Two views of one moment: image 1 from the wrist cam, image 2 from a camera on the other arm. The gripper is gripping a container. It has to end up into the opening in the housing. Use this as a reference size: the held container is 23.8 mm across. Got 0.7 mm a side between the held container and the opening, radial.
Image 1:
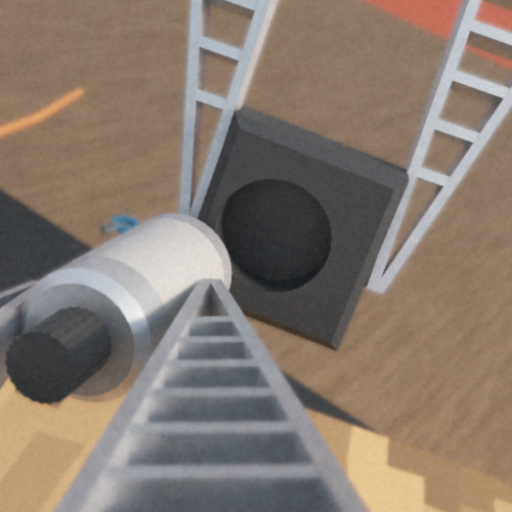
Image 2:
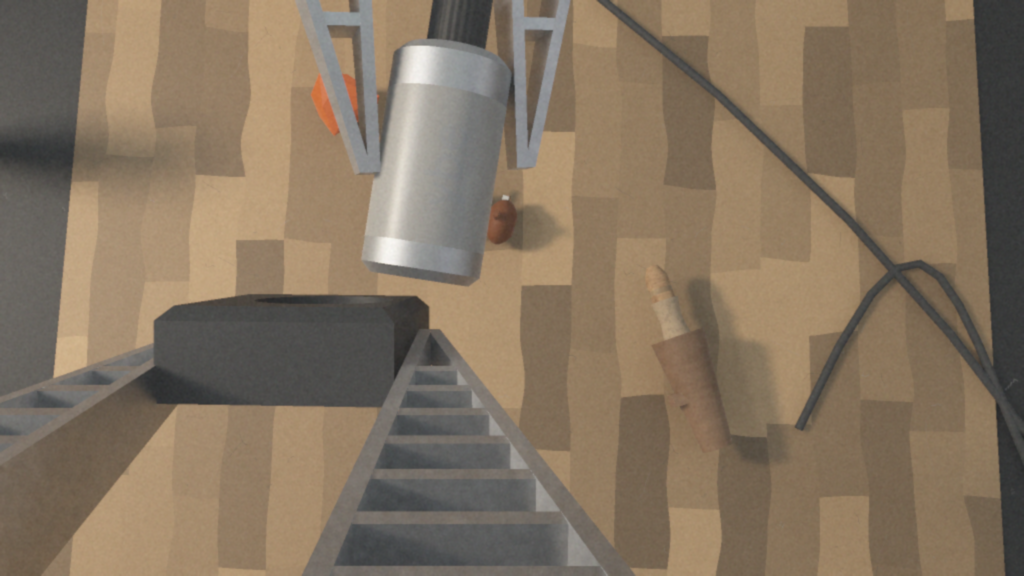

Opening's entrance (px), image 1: (273, 236)
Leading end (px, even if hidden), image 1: (181, 265)
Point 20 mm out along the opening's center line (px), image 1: (259, 262)
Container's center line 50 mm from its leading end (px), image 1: (64, 351)
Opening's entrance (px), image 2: (324, 299)
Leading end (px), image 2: (419, 279)
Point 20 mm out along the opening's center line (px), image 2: (324, 192)
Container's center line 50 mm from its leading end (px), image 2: (458, 31)
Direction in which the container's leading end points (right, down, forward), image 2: [-0.15, 0.99, 0.00]
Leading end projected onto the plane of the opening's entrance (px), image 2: (419, 297)
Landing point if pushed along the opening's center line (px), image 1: (185, 261)
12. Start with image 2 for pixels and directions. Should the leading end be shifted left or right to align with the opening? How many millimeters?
Left, 18.0 mm
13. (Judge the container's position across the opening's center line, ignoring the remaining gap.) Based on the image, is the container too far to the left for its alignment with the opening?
No
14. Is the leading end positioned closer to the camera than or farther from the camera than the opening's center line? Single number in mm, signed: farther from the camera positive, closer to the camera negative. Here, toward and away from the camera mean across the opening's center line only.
+9.0
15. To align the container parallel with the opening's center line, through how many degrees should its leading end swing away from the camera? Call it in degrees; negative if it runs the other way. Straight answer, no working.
+1
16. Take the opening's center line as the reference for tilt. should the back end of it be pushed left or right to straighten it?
left
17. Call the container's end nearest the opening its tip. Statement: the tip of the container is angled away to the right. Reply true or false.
false
